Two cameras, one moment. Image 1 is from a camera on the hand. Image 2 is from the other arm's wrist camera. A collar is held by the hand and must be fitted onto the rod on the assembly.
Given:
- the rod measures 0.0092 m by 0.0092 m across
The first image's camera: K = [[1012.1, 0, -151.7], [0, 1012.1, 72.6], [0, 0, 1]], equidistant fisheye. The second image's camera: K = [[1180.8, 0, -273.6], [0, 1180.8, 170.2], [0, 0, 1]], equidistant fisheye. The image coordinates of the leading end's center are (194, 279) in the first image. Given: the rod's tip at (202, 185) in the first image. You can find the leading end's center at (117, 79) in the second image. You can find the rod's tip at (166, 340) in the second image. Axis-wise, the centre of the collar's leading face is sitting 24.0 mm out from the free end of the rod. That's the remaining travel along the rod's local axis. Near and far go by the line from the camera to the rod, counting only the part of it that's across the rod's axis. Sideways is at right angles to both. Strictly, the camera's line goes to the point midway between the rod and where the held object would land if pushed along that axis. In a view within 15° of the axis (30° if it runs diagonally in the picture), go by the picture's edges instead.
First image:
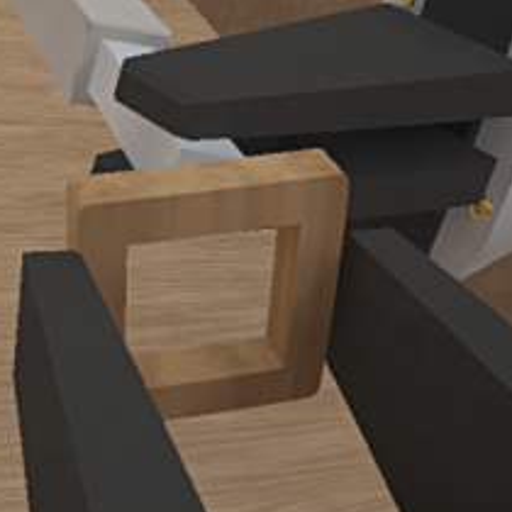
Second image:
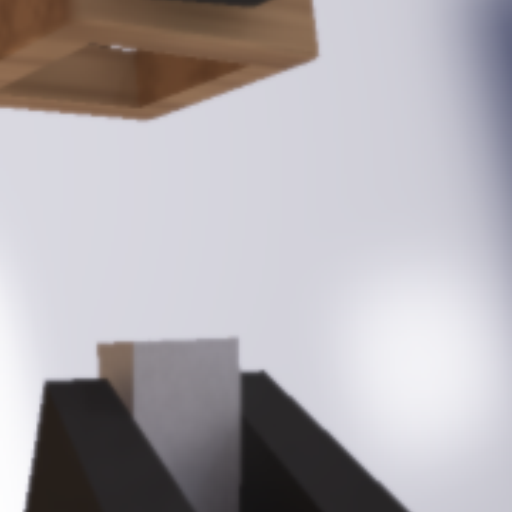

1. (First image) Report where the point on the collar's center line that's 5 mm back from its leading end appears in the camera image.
(207, 305)

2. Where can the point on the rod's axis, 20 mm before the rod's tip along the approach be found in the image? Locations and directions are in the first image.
(258, 266)

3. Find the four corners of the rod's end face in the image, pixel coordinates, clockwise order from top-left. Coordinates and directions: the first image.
(181, 148), (244, 158), (222, 220), (160, 212)

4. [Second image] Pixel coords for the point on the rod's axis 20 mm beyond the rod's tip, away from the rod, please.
(156, 100)

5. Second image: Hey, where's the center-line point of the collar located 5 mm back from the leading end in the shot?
(113, 27)

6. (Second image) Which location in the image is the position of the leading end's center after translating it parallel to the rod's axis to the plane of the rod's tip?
(127, 341)

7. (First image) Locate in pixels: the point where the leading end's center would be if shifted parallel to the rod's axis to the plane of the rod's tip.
(136, 177)

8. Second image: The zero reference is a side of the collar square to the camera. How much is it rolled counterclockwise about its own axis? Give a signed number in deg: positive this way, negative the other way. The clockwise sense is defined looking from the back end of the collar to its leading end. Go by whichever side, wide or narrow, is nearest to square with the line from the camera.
35.7

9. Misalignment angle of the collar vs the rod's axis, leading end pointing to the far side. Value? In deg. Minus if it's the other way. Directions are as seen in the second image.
-2.0

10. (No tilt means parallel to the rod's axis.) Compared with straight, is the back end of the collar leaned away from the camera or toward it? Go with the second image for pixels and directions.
Away from the camera

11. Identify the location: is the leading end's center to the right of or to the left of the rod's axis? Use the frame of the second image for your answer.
Left

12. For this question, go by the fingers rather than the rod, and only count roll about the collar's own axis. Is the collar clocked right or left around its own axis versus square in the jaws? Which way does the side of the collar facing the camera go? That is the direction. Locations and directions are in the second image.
Right

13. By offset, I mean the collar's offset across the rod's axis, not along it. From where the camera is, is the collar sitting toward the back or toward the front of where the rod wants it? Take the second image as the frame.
back

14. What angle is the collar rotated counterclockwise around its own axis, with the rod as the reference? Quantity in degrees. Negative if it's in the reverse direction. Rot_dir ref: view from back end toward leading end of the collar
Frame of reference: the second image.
16.2

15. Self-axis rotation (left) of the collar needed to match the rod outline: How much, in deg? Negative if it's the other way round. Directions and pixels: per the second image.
16.2

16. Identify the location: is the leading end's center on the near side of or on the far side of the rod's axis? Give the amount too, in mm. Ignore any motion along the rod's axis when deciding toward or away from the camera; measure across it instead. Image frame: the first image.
6.7 mm to the near side

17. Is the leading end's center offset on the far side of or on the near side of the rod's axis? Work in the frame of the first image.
Near side
